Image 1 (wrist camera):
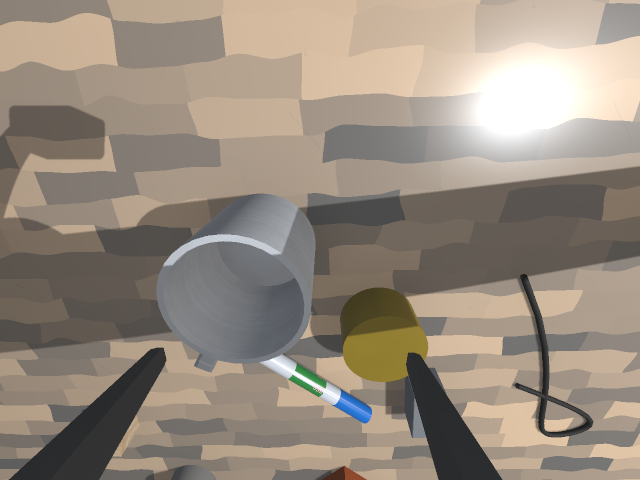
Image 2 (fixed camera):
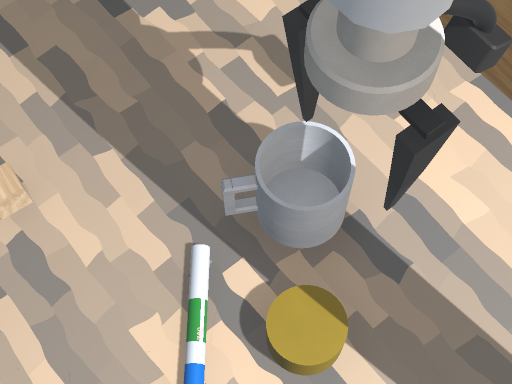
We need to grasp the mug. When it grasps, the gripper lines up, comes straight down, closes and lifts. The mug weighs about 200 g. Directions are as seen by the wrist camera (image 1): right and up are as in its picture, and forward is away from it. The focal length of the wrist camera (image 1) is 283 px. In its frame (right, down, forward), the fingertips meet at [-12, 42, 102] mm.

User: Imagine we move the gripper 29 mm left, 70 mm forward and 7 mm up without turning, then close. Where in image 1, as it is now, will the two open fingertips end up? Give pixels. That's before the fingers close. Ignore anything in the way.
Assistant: [179, 295] and [322, 298]

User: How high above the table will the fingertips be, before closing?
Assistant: 58 mm

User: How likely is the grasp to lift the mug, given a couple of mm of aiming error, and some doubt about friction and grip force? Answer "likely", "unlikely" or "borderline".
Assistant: likely
